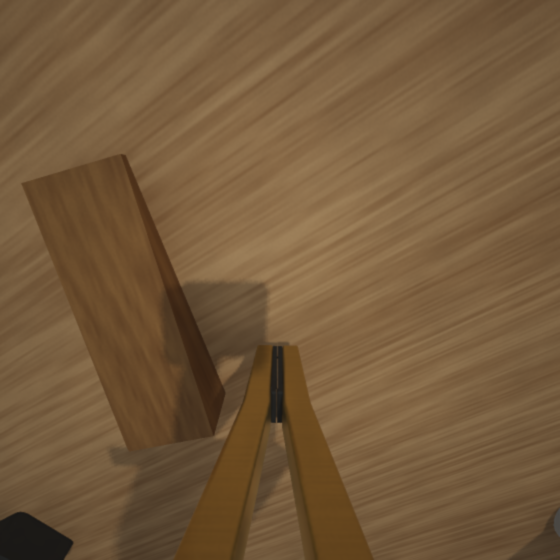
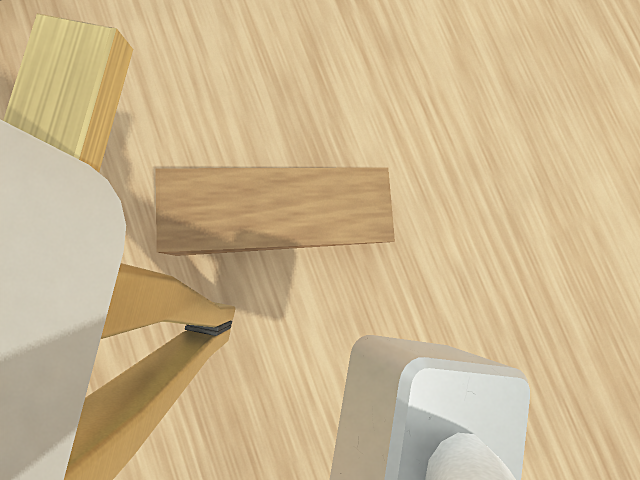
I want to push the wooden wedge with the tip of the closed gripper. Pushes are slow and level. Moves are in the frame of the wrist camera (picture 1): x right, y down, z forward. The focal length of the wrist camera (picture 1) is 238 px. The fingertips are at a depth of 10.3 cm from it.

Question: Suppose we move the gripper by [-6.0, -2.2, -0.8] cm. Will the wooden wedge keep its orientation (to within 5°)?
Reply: No.

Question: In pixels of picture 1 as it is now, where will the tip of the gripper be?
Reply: [127, 310]

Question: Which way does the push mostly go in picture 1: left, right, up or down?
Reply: left

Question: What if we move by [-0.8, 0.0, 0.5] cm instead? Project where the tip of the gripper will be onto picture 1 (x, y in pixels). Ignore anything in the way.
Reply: [258, 355]

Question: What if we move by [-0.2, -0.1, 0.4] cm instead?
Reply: [273, 353]

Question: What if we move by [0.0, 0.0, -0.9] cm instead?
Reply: [277, 366]

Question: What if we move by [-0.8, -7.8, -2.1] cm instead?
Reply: [255, 154]
